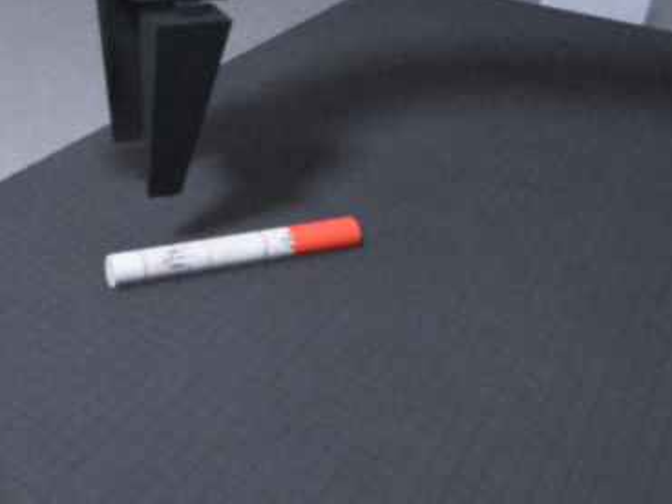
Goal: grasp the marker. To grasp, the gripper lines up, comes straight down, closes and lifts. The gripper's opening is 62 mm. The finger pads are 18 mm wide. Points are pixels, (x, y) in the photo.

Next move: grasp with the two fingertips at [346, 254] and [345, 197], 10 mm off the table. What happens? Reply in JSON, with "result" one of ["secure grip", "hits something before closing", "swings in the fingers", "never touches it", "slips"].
{"result": "slips"}
